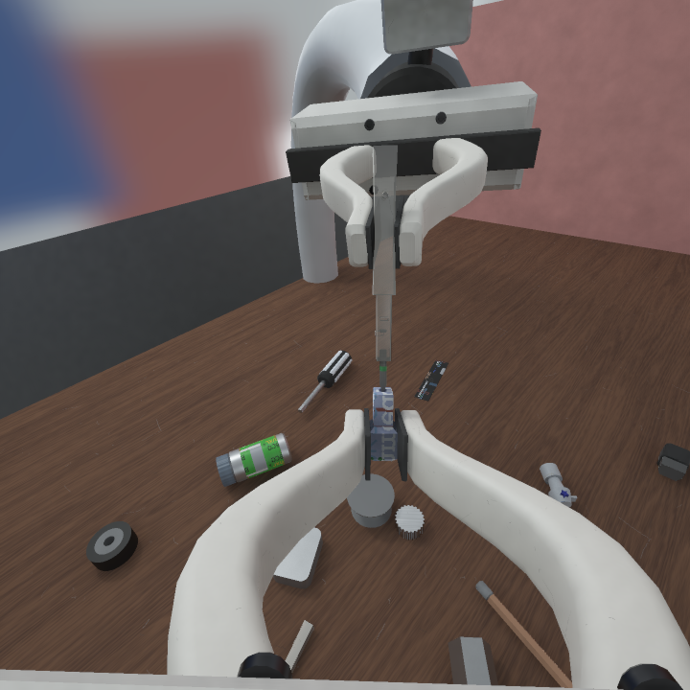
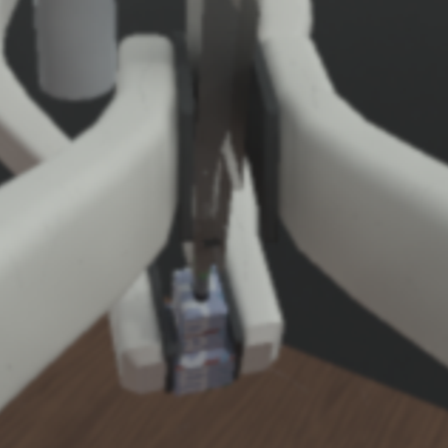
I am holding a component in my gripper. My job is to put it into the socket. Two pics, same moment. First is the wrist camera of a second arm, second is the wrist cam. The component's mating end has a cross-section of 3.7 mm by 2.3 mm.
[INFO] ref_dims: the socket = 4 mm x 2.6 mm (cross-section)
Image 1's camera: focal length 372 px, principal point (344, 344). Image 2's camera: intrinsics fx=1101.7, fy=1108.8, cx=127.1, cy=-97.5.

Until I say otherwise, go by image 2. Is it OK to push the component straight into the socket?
Yes. It's lined up and straight, so push it straight in.
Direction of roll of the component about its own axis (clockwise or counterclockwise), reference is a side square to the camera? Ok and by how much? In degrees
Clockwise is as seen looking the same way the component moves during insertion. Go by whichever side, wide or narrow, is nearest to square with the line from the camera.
Hard to tell from this view: somewhere between 1 degree counterclockwise and 30 degrees counterclockwise. A closer look or another angle would help.
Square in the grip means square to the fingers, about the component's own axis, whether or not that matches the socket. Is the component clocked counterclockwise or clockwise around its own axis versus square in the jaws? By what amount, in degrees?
Hard to tell from this view: somewhere between 9 degrees clockwise and 20 degrees counterclockwise. A closer look or another angle would help.
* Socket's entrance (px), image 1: (382, 390)
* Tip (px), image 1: (382, 389)
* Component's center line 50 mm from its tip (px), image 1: (384, 237)
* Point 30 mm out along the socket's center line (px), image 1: (384, 301)
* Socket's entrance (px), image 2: (200, 290)
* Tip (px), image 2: (200, 289)
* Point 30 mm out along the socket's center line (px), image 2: (207, 179)
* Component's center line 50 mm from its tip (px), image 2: (216, 83)
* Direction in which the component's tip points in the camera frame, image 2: [0.01, 0.73, 0.68]
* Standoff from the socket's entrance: 0.2 mm
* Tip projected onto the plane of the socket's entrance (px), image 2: (200, 290)
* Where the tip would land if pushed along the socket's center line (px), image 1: (382, 390)
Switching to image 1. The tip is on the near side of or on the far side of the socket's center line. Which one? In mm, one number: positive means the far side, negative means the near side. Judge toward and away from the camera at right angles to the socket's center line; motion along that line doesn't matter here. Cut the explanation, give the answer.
-0.1
